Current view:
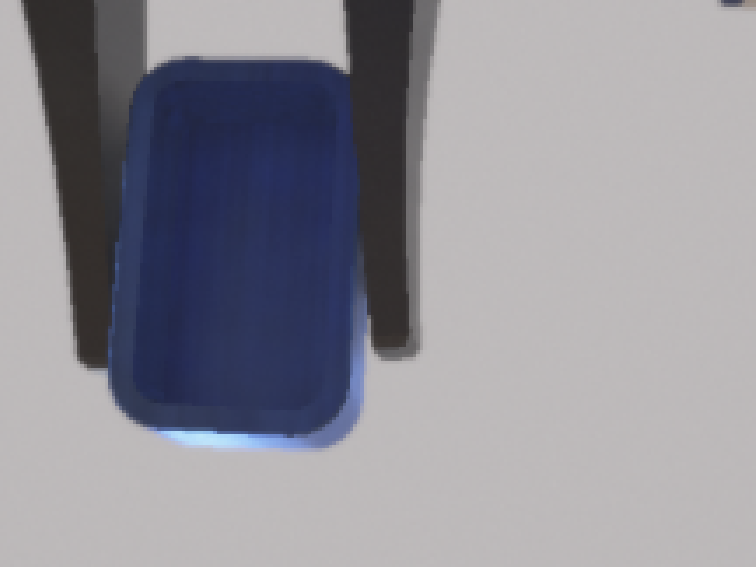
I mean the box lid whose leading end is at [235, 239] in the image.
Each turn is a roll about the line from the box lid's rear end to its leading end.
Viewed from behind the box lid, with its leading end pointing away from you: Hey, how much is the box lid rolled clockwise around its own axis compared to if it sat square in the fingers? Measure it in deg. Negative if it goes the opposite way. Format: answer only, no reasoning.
-6
